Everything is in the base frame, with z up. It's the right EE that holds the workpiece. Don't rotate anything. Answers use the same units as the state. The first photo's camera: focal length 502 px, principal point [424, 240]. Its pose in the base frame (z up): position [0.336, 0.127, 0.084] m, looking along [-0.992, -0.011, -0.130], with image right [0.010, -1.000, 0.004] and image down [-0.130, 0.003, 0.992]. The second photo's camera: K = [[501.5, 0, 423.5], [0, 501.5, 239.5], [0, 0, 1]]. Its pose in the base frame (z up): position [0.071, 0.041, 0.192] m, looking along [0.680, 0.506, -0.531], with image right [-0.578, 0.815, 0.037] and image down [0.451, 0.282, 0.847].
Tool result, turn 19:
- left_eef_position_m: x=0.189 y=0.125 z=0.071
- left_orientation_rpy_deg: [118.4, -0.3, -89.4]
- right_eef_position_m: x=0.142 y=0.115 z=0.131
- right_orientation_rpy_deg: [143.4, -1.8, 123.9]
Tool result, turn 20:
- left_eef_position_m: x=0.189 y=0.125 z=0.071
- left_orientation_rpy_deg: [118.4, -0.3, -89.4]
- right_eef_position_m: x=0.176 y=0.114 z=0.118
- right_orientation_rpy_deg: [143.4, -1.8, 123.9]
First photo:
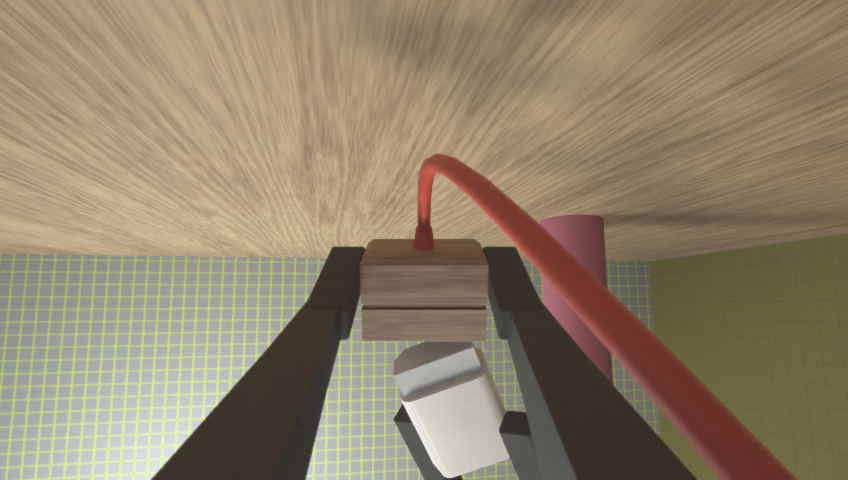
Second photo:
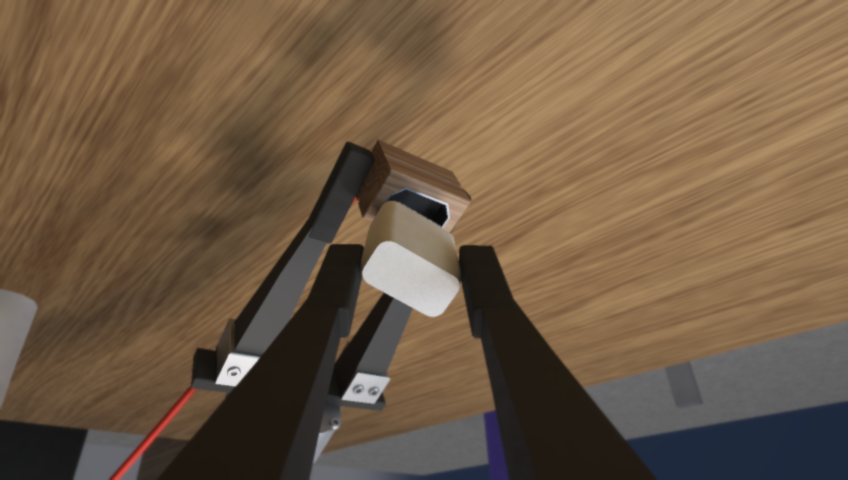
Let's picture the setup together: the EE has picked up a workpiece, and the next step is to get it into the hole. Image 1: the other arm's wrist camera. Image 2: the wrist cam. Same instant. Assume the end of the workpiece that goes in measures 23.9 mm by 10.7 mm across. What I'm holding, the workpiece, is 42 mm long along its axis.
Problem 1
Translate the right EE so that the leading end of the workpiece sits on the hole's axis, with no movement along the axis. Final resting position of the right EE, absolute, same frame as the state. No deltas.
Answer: x=0.172 y=0.116 z=0.116
